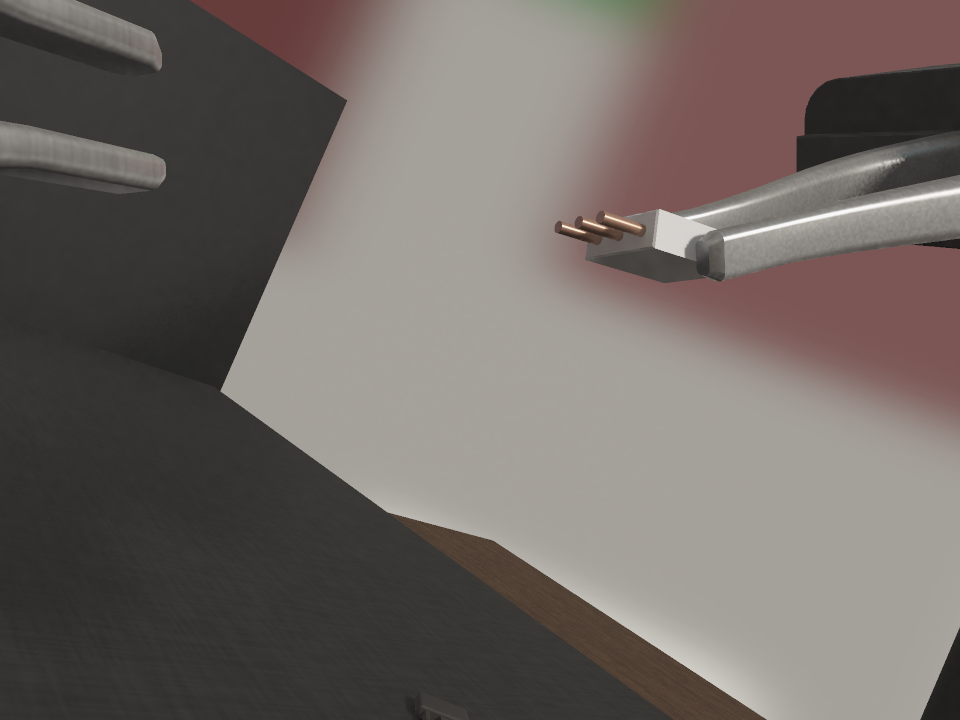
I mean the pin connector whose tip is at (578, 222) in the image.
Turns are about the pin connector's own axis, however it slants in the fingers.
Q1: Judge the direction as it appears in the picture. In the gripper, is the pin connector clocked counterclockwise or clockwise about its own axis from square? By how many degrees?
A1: 12.0° counterclockwise
